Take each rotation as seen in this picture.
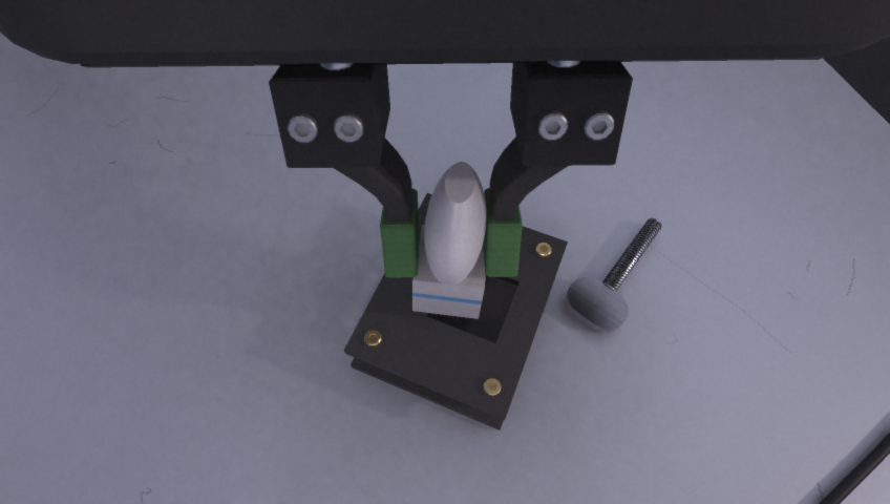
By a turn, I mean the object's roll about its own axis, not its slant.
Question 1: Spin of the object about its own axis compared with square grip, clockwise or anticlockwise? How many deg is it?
6 deg clockwise
